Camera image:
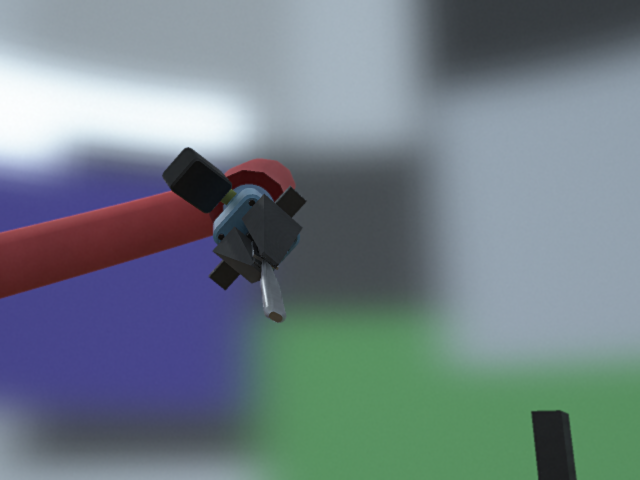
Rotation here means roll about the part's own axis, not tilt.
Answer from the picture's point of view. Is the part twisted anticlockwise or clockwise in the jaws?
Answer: anticlockwise

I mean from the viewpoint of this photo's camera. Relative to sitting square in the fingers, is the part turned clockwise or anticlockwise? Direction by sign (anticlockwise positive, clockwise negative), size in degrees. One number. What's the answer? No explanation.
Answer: 12

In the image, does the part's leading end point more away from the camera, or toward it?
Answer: toward

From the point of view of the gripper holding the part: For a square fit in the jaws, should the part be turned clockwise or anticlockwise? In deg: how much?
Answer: 12° anticlockwise
